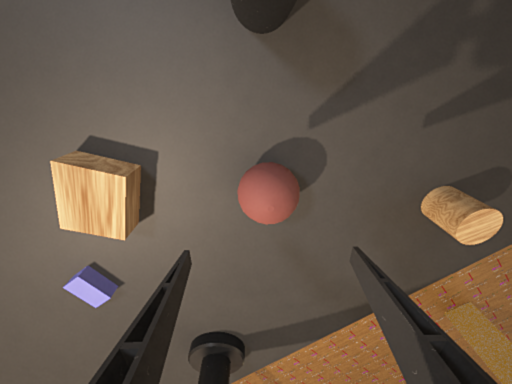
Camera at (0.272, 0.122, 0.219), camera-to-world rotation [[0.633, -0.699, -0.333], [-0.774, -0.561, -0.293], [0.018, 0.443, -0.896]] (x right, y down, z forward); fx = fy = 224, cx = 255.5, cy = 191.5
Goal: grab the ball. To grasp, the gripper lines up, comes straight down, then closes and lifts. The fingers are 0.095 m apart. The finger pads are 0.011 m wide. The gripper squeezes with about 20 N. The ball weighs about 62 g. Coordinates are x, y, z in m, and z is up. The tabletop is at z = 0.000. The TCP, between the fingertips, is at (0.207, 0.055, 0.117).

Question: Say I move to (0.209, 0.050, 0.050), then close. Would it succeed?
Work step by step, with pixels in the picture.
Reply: Open fingertips: (216, 203) and (325, 202)
Their height above the table: 0.050 m
Way in: clear.
The fingers overlap it by 0.008 m from their tips.
They meet a corner or a slope.
That's too steep for friction to hold.
Answer: No.

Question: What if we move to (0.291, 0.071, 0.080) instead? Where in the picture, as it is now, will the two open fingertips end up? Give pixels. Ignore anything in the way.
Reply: (257, 113) and (417, 111)

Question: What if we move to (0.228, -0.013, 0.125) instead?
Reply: (300, 298) and (453, 294)

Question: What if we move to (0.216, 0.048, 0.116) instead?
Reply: (208, 252) and (369, 249)

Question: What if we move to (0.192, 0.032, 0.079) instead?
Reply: (216, 249) and (335, 246)

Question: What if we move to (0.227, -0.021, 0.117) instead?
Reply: (306, 293) and (448, 290)

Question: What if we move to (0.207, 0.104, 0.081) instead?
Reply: (140, 185) and (282, 182)

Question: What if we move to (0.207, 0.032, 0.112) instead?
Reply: (223, 269) and (370, 266)

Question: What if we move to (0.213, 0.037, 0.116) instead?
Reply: (220, 263) and (376, 260)
